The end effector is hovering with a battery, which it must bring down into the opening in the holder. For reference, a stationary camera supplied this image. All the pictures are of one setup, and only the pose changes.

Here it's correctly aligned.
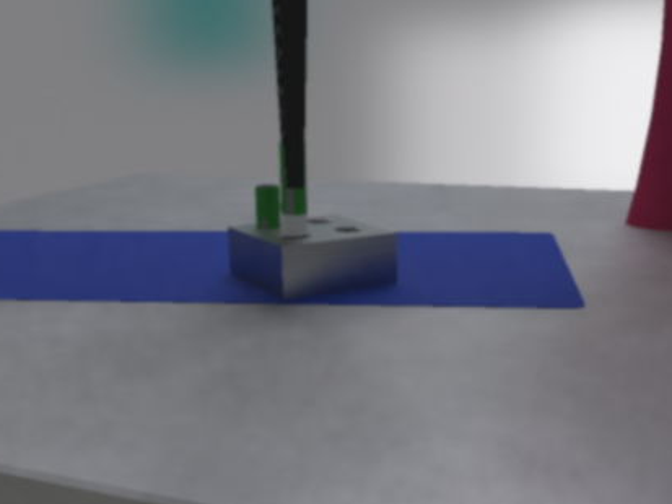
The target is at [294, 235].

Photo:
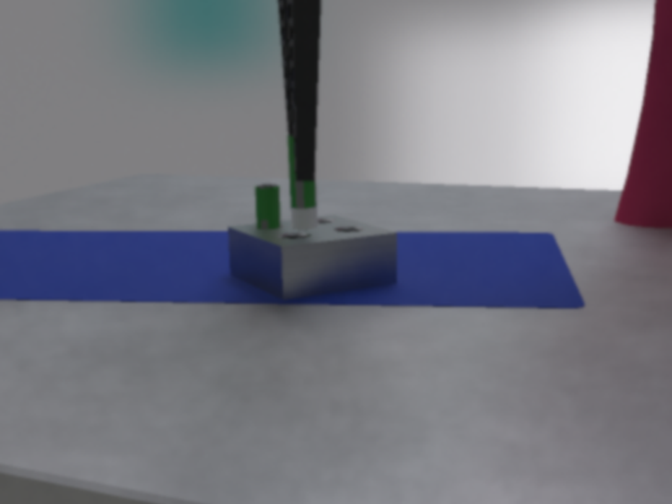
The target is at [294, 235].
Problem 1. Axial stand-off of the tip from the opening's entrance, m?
0.004 m

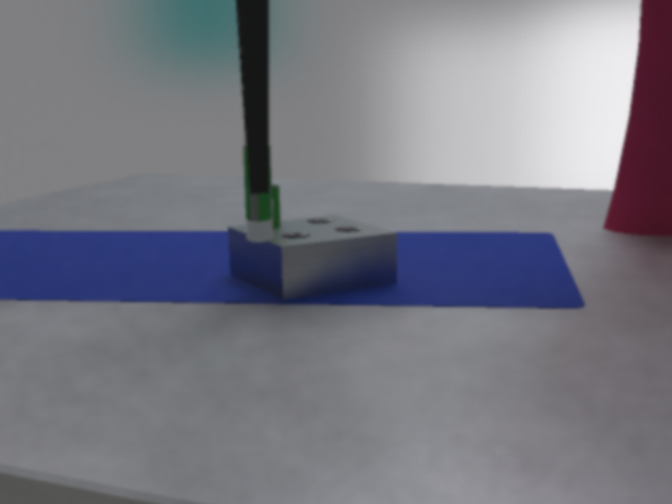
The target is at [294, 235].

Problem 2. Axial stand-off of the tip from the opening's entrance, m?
0.001 m

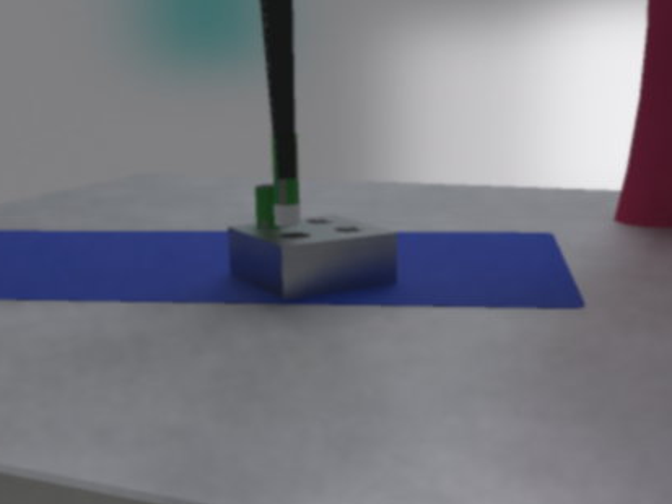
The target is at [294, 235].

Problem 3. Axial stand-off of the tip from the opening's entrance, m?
0.004 m

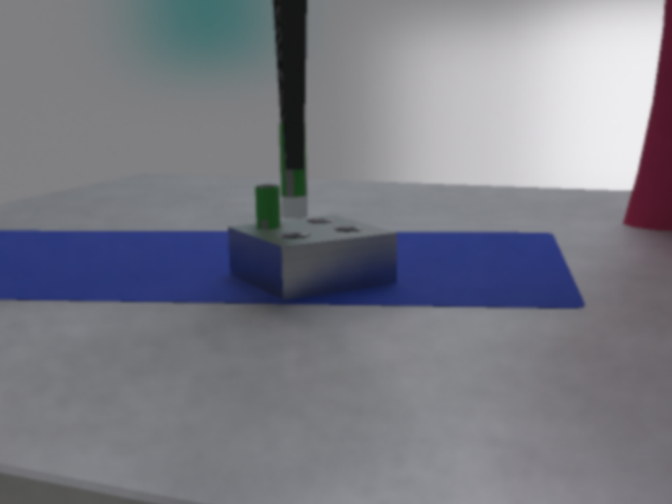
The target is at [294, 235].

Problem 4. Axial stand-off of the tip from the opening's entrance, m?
0.010 m
